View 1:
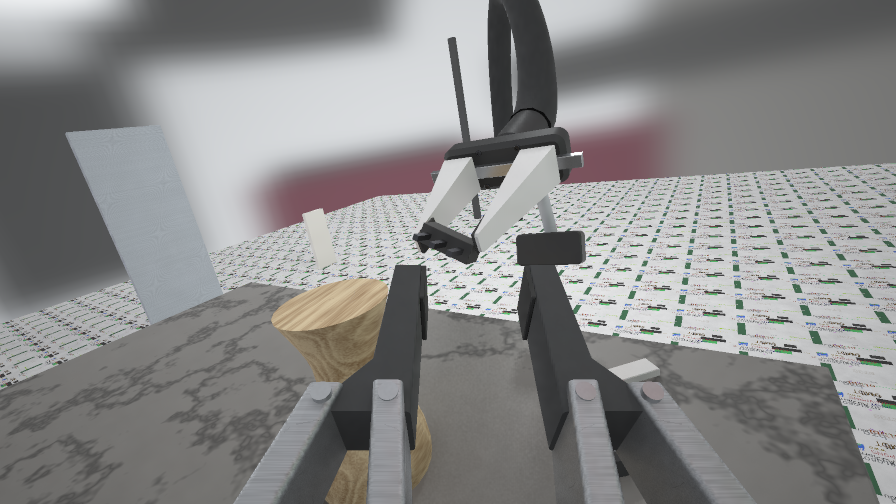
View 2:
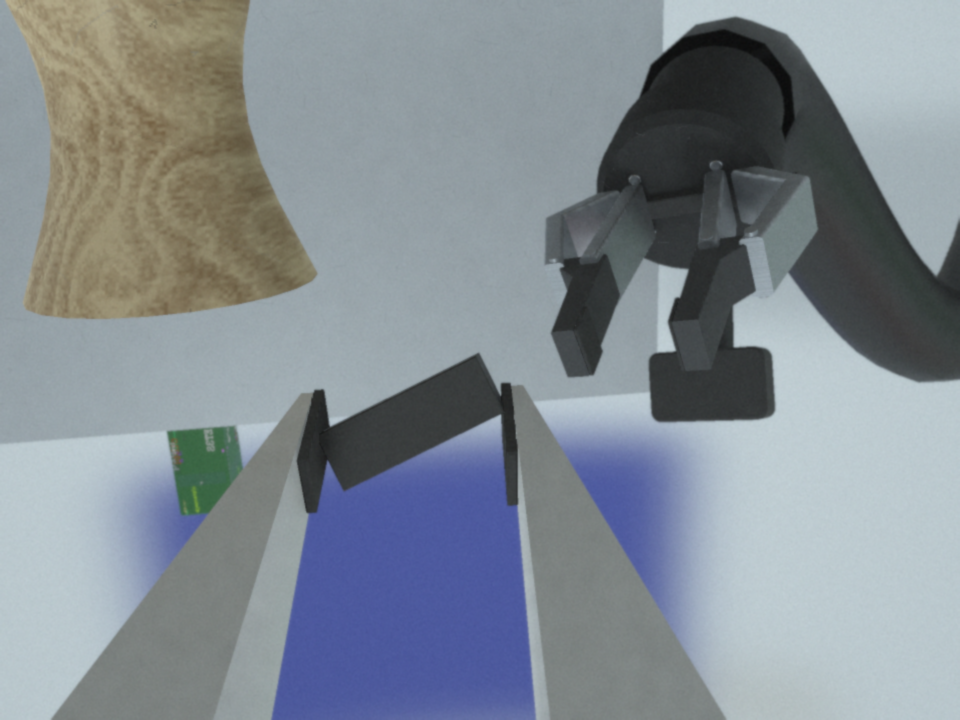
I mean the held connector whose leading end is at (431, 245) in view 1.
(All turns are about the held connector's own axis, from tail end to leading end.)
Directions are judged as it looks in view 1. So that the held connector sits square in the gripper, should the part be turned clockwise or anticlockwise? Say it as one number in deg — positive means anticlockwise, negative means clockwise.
25

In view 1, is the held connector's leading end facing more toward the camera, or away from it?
toward

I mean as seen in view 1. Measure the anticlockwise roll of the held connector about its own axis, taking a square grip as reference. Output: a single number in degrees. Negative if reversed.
-25
